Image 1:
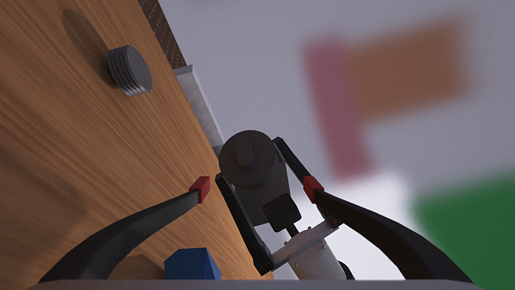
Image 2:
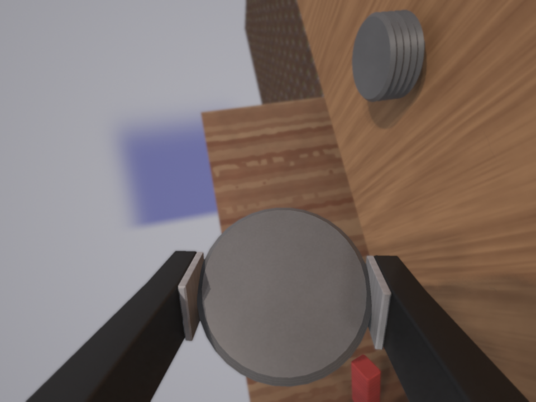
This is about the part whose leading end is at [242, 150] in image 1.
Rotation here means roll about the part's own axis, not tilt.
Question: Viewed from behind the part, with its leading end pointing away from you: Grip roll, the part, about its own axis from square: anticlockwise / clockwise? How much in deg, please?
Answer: anticlockwise, 15.3°
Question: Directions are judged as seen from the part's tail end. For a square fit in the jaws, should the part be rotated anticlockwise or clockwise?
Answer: clockwise
